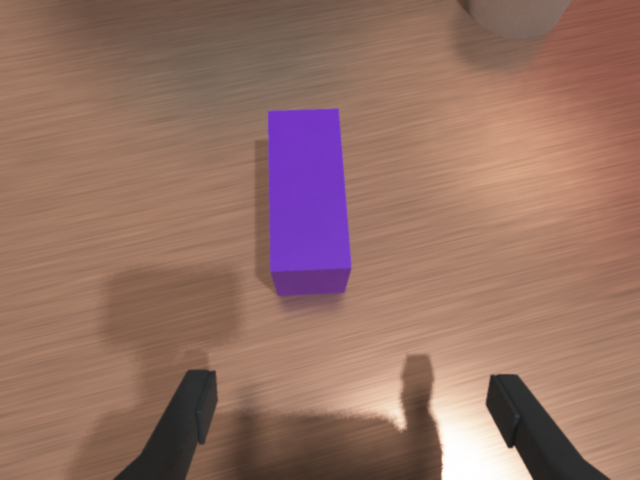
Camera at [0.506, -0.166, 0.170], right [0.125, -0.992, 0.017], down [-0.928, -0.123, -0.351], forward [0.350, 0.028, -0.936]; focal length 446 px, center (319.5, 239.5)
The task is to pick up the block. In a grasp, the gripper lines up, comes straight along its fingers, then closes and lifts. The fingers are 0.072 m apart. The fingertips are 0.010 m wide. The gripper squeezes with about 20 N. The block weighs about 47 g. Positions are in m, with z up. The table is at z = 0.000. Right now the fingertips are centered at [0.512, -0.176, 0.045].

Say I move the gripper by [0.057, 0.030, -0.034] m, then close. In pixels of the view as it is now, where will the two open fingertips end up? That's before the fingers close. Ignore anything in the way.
[187, 225] and [375, 228]

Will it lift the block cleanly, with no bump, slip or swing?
Yes
